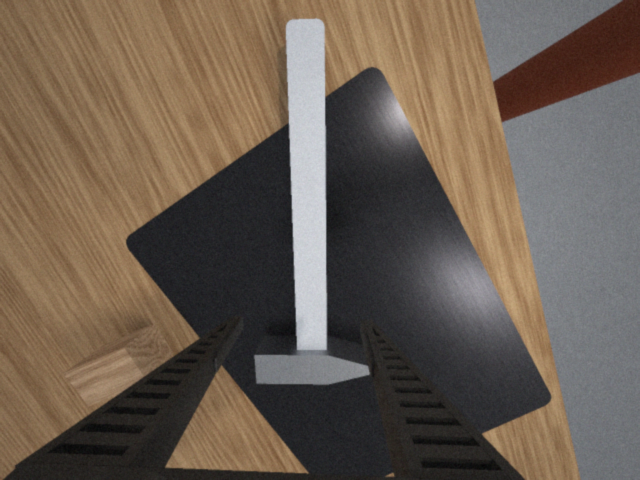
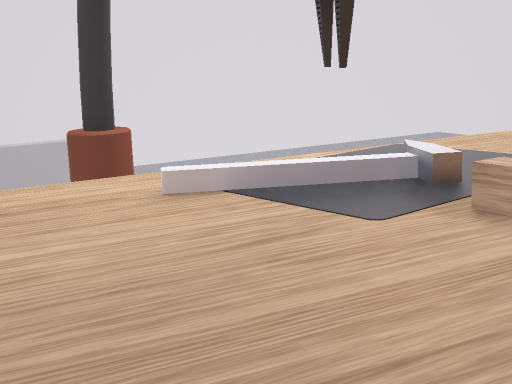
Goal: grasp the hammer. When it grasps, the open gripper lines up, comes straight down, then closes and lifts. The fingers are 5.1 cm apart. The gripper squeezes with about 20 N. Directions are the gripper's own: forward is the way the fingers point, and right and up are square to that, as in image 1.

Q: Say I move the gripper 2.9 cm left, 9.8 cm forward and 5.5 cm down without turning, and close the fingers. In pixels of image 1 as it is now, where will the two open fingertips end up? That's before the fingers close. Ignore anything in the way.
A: (250, 318) and (309, 319)

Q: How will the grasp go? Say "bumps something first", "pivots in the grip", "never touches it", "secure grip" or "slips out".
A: bumps something first
